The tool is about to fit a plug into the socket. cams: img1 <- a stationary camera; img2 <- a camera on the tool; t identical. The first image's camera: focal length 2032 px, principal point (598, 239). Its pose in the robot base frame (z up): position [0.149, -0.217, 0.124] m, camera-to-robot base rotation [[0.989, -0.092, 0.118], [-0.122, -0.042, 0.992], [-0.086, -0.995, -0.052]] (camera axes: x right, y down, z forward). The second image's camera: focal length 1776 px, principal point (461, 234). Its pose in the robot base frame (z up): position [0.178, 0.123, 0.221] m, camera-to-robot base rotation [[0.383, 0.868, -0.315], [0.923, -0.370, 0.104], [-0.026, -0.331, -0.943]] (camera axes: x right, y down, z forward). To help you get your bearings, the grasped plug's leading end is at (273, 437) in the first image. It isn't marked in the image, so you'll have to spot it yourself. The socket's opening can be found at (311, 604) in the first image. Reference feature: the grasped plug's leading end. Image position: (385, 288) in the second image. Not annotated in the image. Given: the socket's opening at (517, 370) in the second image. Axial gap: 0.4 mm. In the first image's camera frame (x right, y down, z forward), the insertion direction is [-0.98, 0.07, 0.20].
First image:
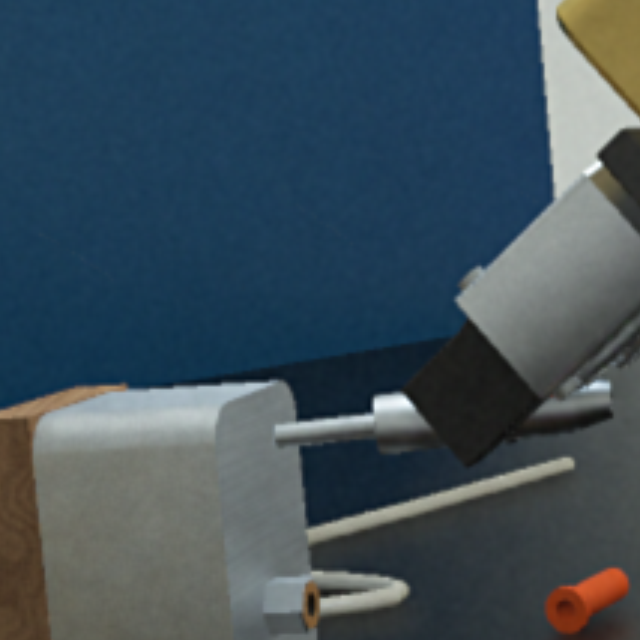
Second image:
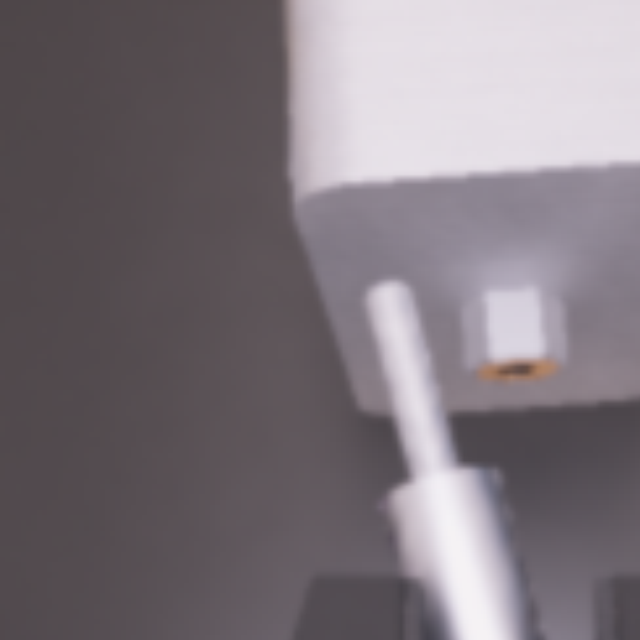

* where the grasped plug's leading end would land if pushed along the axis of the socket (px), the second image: (385, 284)
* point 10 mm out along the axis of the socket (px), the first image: (365, 602)
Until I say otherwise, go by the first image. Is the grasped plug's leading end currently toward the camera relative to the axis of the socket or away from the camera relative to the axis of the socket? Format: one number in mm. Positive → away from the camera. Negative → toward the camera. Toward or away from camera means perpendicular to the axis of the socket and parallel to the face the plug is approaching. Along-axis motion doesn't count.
-17.0
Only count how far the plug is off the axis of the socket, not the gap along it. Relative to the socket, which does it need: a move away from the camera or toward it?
away
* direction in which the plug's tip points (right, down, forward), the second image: [-0.26, -0.90, 0.35]
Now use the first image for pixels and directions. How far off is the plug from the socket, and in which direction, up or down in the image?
29.0 mm up
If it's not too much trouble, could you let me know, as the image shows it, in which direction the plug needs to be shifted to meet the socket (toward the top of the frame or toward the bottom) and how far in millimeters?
Toward the bottom of the frame, 29.0 mm
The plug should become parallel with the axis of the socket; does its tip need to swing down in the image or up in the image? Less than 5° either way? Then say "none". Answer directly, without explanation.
none
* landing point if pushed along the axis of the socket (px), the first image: (271, 437)
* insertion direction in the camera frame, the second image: [-0.07, -0.94, 0.33]
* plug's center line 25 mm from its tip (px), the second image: (462, 571)
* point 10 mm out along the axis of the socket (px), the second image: (525, 466)
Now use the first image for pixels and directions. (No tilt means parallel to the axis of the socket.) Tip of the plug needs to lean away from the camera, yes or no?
Yes
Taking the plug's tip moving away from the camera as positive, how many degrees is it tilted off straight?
-10.7°
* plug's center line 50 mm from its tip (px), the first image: (566, 404)
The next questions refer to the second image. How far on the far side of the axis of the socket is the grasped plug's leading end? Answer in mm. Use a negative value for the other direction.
-31.5
